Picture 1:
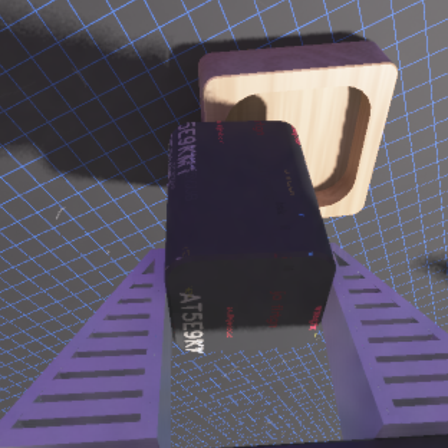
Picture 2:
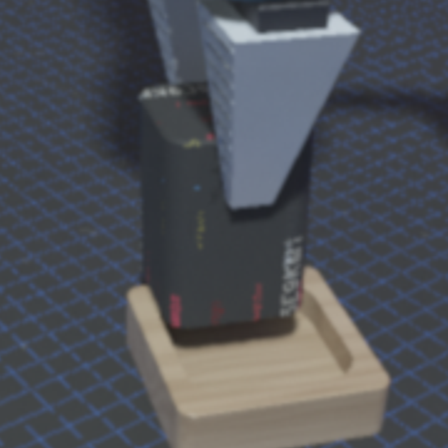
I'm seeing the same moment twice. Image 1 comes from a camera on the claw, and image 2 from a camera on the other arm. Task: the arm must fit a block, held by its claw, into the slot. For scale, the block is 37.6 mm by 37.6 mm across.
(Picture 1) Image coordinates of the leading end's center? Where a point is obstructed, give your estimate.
(233, 174)
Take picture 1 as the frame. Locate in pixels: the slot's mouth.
(294, 156)
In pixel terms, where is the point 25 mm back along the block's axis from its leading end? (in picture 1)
(239, 230)
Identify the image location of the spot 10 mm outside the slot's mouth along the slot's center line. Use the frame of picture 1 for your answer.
(302, 176)
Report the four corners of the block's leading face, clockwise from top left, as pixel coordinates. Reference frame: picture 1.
(170, 123), (297, 120), (284, 215), (179, 219)
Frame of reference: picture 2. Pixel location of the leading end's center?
(219, 287)
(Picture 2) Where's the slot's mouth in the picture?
(253, 334)
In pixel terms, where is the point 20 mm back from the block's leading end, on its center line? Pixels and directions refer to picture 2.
(221, 221)
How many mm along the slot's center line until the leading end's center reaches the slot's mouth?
1.8 mm
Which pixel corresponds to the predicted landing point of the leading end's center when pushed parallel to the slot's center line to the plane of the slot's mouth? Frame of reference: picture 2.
(219, 292)
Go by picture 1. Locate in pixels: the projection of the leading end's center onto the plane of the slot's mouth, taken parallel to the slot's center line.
(232, 171)
